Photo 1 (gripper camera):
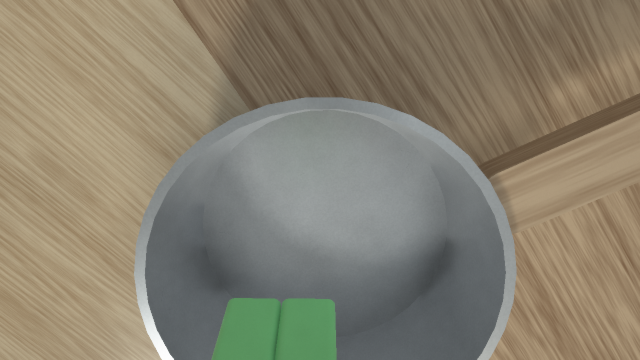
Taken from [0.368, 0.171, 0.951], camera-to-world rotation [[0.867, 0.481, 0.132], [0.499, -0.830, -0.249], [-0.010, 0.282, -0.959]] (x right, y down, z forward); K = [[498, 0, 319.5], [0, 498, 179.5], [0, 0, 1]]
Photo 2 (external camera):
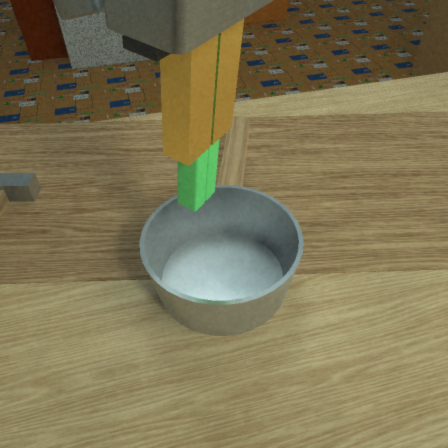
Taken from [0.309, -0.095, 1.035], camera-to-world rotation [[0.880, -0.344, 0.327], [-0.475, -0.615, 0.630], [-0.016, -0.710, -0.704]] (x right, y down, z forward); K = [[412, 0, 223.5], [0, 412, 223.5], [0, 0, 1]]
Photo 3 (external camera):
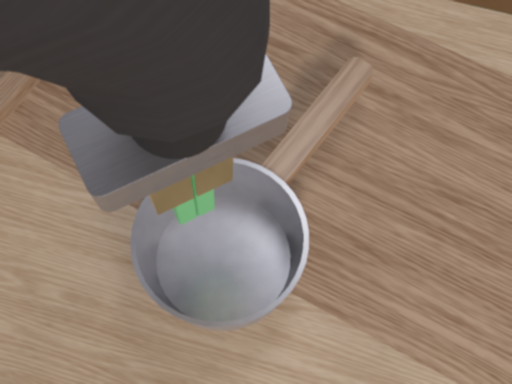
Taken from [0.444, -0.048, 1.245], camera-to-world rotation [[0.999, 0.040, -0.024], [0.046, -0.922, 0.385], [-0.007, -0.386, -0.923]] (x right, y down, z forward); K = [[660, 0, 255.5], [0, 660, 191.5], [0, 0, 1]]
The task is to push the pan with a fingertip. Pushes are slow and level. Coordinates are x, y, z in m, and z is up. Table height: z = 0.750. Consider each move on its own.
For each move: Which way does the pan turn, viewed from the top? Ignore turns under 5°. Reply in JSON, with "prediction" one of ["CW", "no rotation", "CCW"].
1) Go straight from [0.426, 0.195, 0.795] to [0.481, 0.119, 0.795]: {"prediction": "CW"}
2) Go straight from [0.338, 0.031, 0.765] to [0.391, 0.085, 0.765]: {"prediction": "no rotation"}
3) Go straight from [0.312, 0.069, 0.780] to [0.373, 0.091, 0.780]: {"prediction": "no rotation"}
